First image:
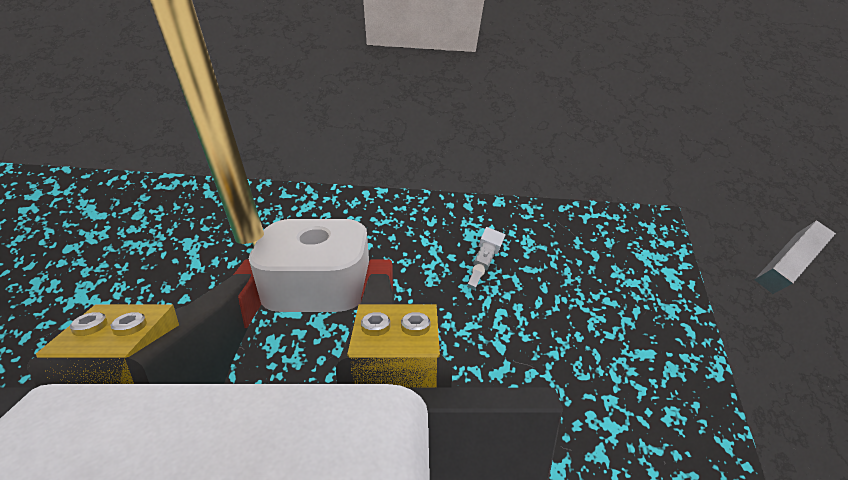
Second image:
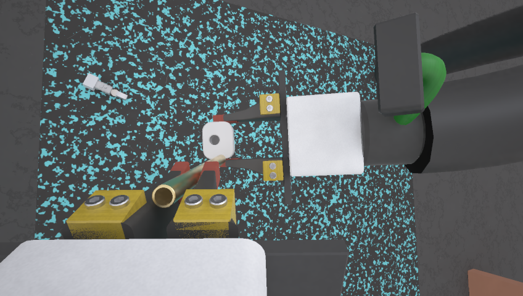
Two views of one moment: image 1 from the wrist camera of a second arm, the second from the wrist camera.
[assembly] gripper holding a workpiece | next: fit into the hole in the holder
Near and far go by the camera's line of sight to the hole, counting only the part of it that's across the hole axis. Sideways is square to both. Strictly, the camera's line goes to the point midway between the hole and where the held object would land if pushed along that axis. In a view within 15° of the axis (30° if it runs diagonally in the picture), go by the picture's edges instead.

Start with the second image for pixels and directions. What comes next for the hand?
Swing the workpiece's back end 4 deg toward the top of the picture, pivoting on its leading end. Move the workpiece 6.4 mm left and 17.2 mm toward the top of the picture. Then slide it straight in.
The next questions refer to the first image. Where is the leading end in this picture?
[249, 236]
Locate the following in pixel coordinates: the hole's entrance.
[313, 235]
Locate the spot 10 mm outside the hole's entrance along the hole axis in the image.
[309, 207]
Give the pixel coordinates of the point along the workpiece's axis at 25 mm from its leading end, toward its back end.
[223, 156]
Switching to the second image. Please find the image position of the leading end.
[221, 159]
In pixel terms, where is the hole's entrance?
[214, 139]
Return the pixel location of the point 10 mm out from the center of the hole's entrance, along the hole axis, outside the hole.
[212, 139]
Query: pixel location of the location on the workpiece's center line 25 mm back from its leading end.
[216, 162]
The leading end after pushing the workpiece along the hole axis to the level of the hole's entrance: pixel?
[221, 159]
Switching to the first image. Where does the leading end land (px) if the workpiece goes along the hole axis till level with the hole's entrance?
[252, 245]
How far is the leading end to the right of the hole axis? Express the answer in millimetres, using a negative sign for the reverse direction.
-18.3
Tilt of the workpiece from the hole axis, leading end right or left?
right
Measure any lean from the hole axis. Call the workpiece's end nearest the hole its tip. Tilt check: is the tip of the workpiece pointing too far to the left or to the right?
right
